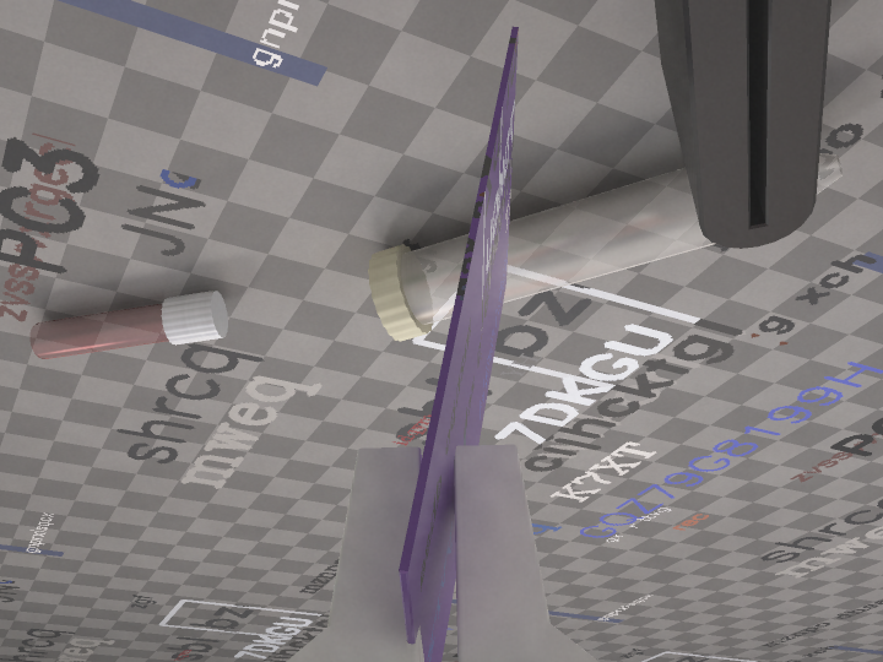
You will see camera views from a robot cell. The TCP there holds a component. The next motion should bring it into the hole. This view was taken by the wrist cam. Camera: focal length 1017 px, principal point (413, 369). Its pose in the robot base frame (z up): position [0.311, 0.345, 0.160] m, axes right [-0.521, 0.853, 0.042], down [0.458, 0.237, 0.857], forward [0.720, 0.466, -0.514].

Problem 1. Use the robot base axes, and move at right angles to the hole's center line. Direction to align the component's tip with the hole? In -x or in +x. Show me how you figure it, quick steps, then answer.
Move right ≈ 40.1 mm, along [-0.76, 0.65, 0.00]
Move away from the camera ≈ 8.4 mm, along [0.65, 0.76, 0.00]
x: 40.1 × -0.76 + 8.4 × 0.65 = -25.0 mm
=> -x
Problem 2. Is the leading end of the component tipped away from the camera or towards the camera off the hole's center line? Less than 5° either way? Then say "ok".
away
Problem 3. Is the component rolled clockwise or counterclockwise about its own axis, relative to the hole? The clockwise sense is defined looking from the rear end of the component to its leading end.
clockwise
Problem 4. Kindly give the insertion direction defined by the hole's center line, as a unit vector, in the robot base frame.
[0.00, 0.00, -1.00]
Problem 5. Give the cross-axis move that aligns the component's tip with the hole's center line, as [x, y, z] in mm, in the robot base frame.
[-25.1, 32.3, 0.0]
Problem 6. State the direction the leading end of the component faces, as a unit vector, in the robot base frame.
[-0.03, 0.24, -0.97]
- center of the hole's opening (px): (758, 123)
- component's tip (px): (509, 170)
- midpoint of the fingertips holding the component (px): (438, 479)
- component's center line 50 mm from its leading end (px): (462, 420)
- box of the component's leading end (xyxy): [501, 34, 518, 277]
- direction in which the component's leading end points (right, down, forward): [0.18, -0.79, 0.59]
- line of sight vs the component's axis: 42°
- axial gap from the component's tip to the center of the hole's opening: 4.4 mm
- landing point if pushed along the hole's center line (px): (506, 150)
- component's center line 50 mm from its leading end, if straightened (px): (541, 444)
